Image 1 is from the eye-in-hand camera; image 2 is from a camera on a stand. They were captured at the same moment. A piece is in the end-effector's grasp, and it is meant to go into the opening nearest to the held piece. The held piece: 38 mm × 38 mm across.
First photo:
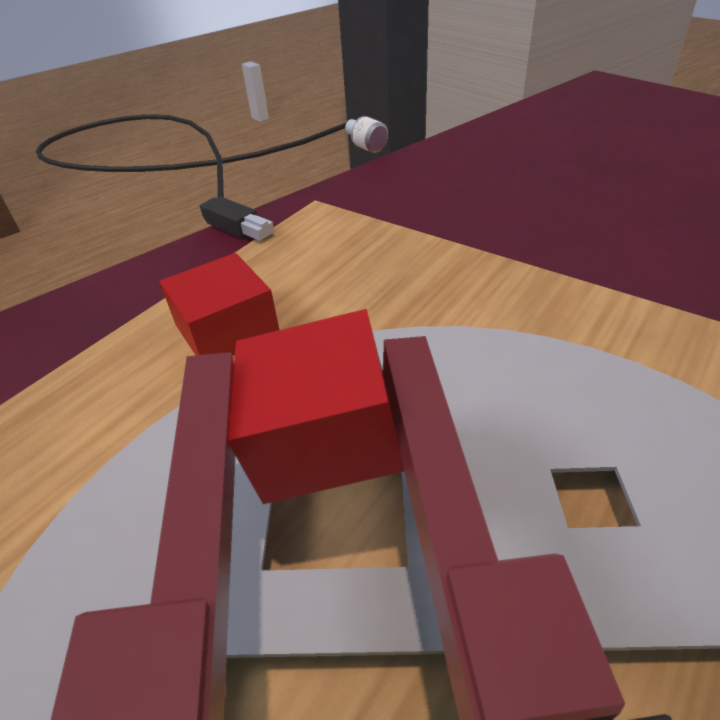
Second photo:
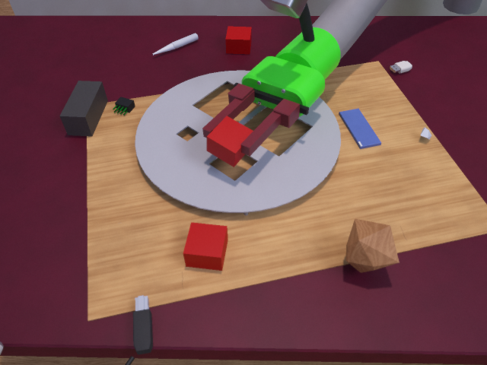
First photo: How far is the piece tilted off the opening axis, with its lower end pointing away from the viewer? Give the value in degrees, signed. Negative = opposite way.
-4

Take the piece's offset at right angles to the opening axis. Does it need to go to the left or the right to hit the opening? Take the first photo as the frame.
left

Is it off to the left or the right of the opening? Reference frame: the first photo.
right

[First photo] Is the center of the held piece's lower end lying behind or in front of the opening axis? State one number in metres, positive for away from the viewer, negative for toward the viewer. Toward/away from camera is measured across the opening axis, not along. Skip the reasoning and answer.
0.0053

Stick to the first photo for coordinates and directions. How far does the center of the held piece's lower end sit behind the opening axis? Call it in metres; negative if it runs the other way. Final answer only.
0.0053

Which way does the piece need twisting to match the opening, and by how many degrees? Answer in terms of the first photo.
Clockwise, 7°

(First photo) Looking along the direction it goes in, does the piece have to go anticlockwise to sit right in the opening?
No

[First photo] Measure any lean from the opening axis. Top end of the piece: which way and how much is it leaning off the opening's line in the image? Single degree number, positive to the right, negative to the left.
-8°
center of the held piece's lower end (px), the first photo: [328, 433]
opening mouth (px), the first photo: [336, 504]
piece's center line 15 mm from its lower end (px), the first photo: [314, 397]
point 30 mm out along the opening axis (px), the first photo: [326, 443]
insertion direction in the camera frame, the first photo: [0.06, 0.73, 0.68]
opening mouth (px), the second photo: [233, 162]
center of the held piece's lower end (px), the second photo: [229, 148]
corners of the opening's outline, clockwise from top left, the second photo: [208, 163], [232, 145], [258, 160], [234, 181]
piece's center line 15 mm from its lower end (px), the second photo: [230, 140]
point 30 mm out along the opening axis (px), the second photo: [232, 144]
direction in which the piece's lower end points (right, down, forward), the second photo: [-0.08, 0.55, 0.83]
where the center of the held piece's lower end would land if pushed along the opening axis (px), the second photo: [230, 164]
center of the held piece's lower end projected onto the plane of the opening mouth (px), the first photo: [337, 489]

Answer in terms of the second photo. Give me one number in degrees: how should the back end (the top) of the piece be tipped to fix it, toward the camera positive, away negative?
-8°

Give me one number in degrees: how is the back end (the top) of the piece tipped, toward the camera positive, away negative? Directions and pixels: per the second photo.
+8°
